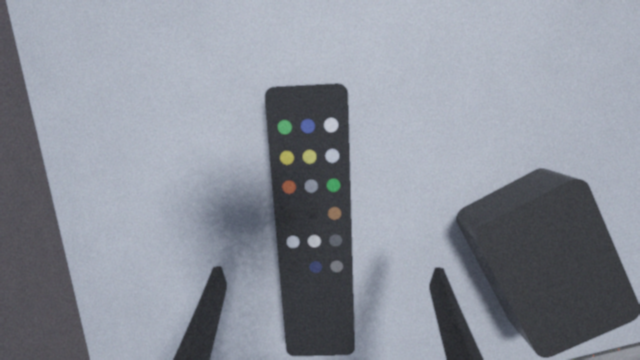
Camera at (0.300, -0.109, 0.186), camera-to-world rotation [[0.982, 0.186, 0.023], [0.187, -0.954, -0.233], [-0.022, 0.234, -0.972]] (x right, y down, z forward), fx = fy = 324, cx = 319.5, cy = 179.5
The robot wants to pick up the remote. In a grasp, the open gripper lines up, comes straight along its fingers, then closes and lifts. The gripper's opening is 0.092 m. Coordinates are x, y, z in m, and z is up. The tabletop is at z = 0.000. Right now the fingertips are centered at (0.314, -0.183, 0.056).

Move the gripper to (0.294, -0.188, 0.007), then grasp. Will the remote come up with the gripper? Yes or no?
Yes

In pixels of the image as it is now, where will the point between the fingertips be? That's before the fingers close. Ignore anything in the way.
(292, 232)

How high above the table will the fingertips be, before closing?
0.007 m
